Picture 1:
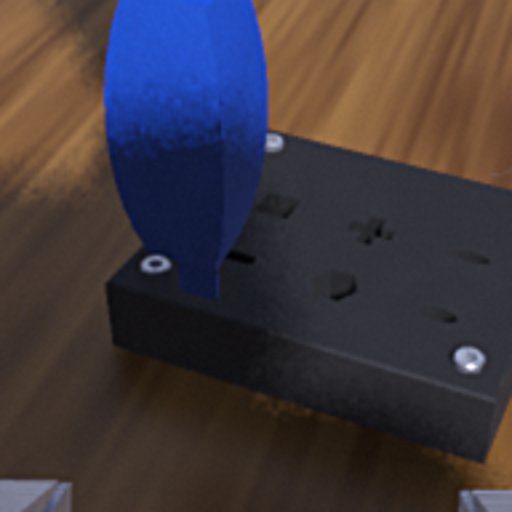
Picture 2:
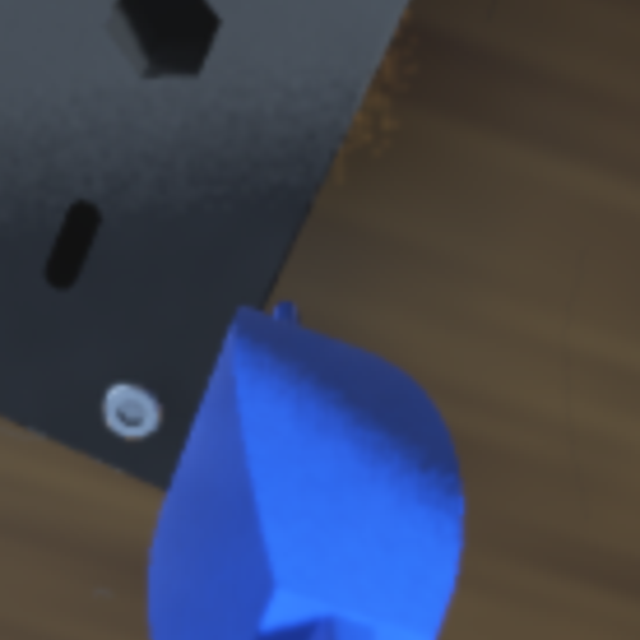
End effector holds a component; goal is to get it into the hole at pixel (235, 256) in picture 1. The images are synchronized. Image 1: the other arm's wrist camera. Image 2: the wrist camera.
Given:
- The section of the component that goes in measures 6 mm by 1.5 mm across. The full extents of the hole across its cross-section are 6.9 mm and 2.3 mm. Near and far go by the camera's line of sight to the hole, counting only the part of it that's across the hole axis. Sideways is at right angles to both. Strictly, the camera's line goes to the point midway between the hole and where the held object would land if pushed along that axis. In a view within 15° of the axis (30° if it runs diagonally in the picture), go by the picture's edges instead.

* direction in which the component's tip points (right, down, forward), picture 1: [-0.09, 0.70, 0.71]
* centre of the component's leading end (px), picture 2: (274, 340)
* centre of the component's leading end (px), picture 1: (198, 292)
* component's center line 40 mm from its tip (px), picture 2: (310, 606)
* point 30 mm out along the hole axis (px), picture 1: (228, 81)
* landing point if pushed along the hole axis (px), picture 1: (200, 316)
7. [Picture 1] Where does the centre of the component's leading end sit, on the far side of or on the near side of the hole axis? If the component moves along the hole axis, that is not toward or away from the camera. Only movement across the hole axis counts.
near side
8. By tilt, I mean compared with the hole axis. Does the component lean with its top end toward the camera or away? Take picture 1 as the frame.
toward
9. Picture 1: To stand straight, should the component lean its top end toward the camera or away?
away
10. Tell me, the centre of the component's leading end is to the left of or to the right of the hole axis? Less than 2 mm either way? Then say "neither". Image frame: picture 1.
left
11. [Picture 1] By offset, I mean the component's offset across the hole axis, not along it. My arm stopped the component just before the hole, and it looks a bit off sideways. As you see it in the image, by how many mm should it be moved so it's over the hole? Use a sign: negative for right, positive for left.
-5.6 mm
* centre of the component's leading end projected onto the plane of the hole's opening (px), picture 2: (280, 315)
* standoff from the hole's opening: 4.6 mm
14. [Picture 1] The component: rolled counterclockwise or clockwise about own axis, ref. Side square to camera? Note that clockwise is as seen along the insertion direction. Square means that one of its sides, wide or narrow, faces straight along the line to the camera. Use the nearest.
clockwise
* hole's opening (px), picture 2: (72, 245)
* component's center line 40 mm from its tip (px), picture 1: (186, 51)
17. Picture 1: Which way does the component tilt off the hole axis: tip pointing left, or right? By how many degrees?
left, 1°
